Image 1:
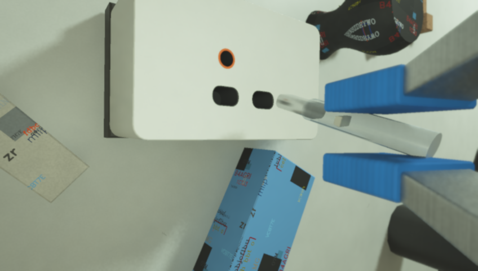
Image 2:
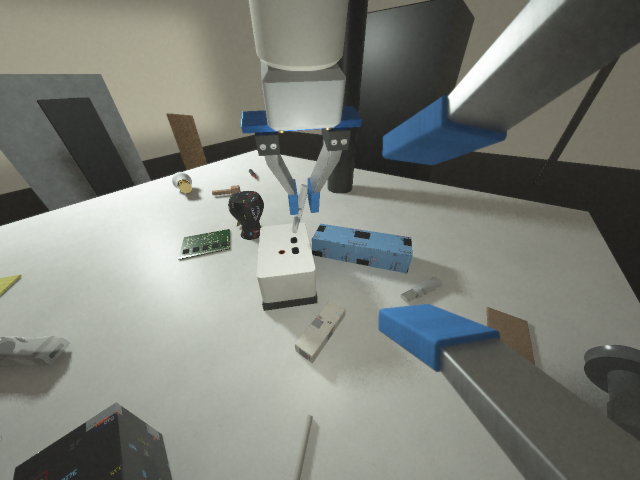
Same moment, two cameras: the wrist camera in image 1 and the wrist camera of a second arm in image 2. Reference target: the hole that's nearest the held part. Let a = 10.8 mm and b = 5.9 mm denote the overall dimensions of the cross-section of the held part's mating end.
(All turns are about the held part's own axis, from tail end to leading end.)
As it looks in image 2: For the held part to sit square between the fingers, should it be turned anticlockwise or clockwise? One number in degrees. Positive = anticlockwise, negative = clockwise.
-5
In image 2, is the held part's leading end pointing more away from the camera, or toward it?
away
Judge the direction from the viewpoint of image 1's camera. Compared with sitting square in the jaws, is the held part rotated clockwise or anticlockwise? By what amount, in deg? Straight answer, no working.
5° anticlockwise
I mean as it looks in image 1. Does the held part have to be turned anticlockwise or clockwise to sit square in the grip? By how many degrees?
5° clockwise
